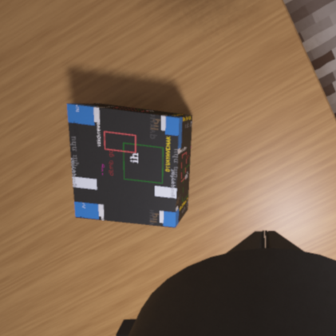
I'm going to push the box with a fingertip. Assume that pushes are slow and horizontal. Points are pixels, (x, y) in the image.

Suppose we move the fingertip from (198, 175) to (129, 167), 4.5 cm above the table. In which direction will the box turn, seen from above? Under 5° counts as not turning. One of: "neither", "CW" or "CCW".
neither
